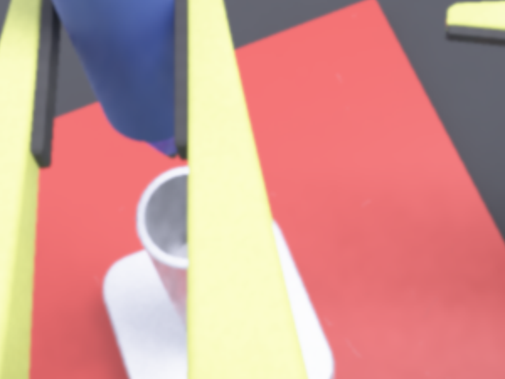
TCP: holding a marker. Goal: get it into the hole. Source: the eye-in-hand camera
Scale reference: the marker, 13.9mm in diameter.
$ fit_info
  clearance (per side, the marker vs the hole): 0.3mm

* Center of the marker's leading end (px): (172, 155)
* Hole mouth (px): (187, 215)
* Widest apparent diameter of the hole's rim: 89 px
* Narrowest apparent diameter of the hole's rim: 84 px
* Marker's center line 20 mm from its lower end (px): (153, 99)
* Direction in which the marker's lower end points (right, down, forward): [0.13, 0.51, 0.85]
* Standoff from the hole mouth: 17.0 mm
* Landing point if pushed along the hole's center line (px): (186, 194)
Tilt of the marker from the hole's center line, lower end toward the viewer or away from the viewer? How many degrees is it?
0°
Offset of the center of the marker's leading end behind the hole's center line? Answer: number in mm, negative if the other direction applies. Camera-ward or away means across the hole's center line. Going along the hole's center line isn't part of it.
3.4
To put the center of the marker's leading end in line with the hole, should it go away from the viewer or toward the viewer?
Toward
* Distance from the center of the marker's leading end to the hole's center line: 3.6 mm
